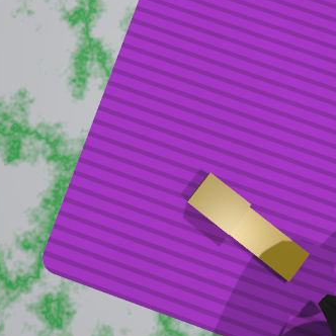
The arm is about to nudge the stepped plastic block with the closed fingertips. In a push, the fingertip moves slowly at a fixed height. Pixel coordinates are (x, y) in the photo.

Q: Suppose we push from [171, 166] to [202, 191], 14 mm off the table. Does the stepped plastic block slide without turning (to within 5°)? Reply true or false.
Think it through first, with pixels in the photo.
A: In the photo, it goes mostly right.
The center of mass is at [232, 215].
The push's line passes through the center of mass.
Pushing right, through the center of mass, slides it with almost no turn.
Answer: true
